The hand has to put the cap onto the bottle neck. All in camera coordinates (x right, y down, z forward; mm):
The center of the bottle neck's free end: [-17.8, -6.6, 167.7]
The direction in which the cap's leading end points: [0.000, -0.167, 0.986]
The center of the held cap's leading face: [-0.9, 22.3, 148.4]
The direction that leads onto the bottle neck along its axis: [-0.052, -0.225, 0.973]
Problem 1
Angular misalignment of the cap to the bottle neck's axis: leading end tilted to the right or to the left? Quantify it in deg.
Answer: right, 3 deg

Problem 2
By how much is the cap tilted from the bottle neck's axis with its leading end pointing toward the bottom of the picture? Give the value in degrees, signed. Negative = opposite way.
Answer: 3

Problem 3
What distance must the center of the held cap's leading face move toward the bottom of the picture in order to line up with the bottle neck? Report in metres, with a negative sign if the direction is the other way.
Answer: -0.0239

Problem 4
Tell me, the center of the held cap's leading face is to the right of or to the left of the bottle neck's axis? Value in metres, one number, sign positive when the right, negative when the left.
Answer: 0.0156
